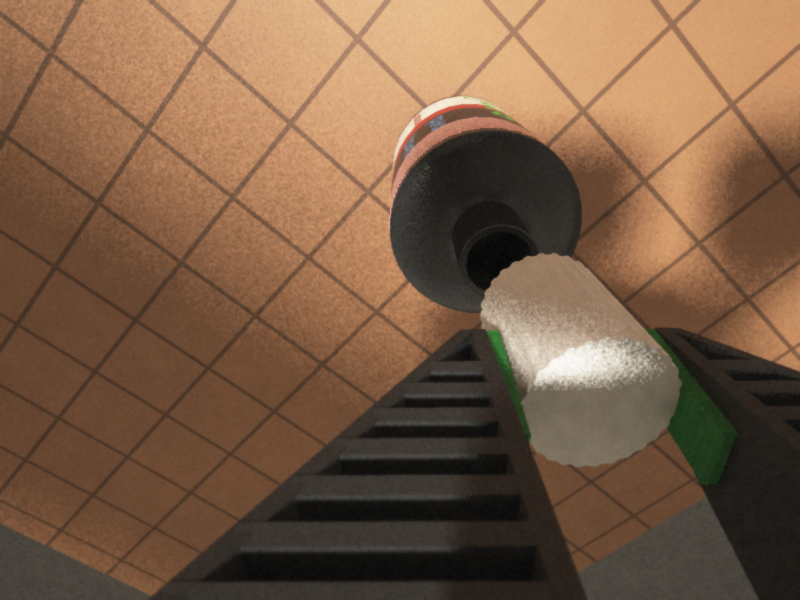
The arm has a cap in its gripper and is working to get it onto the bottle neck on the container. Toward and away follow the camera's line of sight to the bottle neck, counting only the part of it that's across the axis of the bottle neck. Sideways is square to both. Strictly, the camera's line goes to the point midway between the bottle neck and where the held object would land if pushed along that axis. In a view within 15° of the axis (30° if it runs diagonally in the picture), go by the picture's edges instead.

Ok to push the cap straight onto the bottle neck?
No. Swing the cap's tail end 3 degrees left, pivoting on its leading end. Shift the cap 3.4 mm left and 3.8 mm towards the camera. Then push it straight on.

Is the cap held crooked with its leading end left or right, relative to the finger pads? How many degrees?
Left, 3 degrees
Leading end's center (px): (539, 308)
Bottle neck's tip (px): (499, 262)
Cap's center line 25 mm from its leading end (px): (591, 392)
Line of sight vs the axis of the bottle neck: 26 degrees
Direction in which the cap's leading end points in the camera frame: [-0.05, -0.46, 0.89]
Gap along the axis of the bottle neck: 16.8 mm
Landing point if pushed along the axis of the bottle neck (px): (520, 271)
